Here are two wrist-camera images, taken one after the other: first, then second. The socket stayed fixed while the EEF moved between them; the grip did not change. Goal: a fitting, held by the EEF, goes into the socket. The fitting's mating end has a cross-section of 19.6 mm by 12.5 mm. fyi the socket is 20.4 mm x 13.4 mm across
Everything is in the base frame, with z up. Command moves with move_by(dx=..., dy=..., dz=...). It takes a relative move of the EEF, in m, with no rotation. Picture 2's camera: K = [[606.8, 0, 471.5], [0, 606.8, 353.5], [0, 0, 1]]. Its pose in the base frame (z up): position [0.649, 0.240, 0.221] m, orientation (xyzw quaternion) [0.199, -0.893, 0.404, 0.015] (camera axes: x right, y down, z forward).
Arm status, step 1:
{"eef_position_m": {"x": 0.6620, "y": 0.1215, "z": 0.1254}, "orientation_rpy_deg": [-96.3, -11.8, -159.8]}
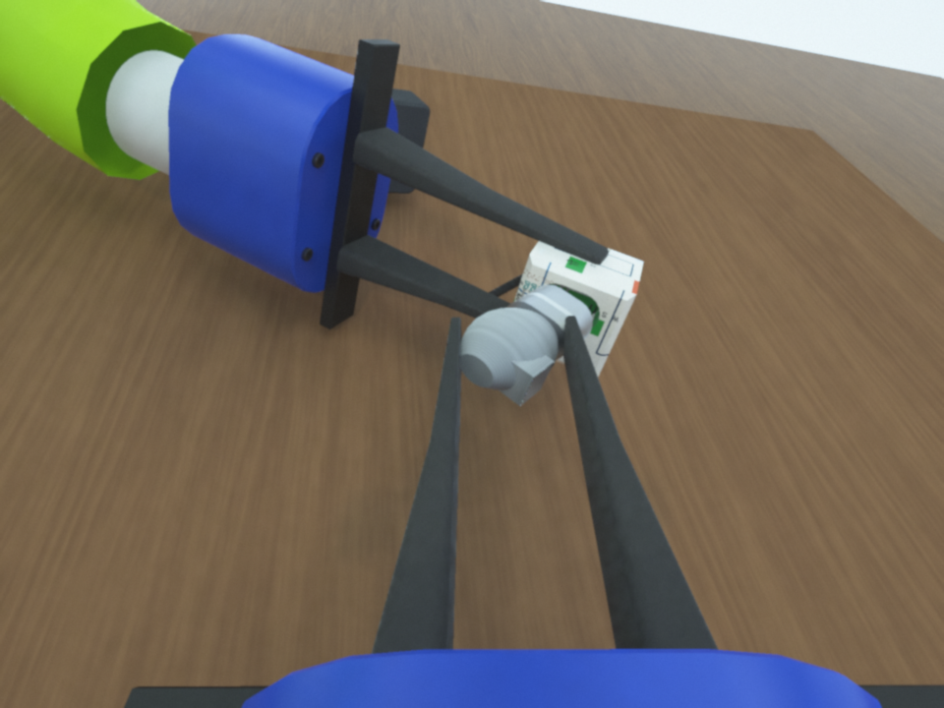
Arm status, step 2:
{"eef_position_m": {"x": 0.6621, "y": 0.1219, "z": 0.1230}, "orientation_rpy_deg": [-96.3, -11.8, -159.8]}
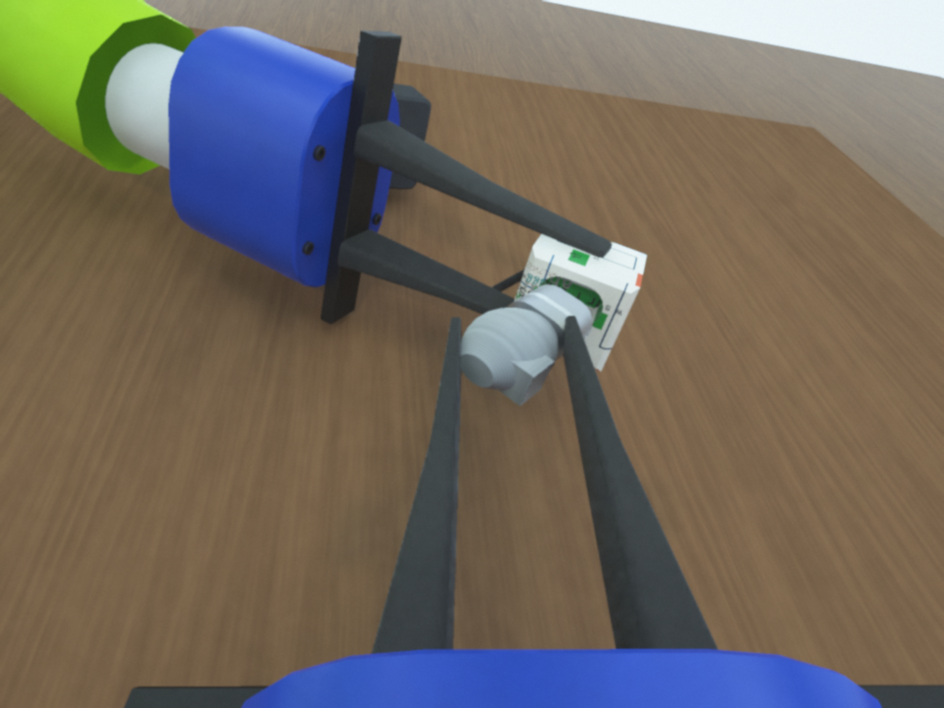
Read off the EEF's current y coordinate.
0.1219
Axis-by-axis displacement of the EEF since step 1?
{"x": 0.0001, "y": 0.0004, "z": -0.0024}
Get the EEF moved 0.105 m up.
move_by(dx=0.0000, dy=0.0000, dz=0.1050)
